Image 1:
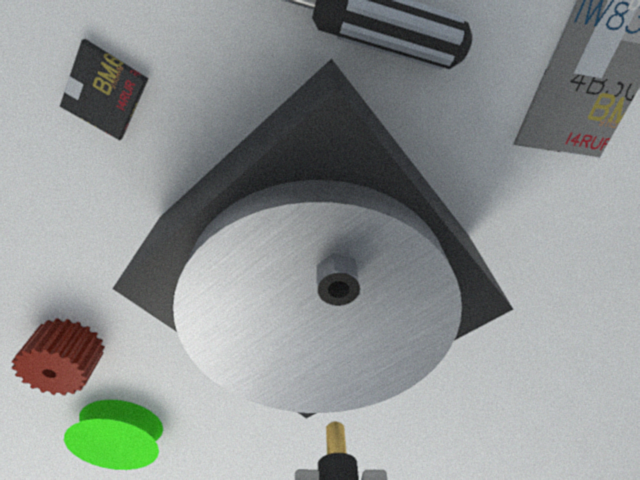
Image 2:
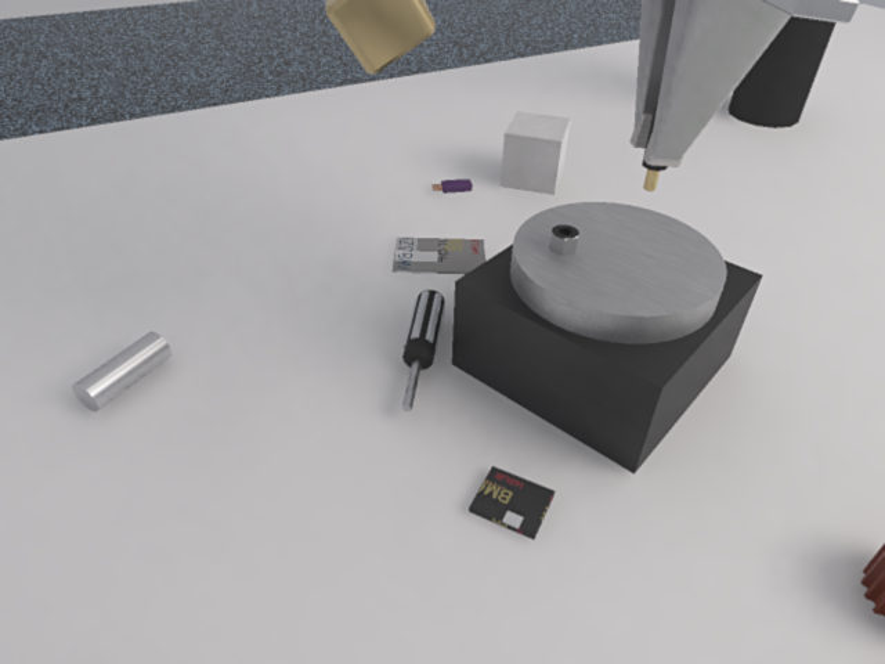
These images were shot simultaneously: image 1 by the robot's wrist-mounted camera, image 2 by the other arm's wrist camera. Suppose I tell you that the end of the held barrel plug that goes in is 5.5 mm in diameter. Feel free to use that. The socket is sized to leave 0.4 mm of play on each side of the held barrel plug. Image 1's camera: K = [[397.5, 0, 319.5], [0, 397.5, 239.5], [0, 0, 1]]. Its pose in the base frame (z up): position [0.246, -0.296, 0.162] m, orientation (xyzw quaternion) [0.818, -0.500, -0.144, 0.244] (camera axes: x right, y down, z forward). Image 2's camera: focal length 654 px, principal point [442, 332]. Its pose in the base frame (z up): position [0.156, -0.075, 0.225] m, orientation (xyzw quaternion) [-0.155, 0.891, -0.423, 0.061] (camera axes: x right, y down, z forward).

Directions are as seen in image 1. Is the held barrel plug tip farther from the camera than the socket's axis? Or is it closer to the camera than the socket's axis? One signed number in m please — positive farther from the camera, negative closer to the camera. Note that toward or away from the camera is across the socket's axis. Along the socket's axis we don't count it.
0.0343
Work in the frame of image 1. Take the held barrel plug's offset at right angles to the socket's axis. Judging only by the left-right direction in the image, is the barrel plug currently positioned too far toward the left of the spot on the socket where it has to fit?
Yes
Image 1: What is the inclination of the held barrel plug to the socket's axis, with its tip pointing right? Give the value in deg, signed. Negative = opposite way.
-1
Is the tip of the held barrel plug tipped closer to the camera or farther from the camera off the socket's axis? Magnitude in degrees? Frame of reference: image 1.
0°
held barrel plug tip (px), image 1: [335, 425]
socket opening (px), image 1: [338, 289]
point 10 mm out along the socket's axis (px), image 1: [340, 314]
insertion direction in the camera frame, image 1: [-0.01, -0.54, 0.84]
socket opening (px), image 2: [565, 231]
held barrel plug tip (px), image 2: [649, 189]
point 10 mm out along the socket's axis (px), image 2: [568, 211]
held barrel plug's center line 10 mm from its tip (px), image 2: [654, 168]
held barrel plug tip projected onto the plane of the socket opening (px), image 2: [639, 228]
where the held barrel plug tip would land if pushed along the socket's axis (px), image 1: [332, 369]
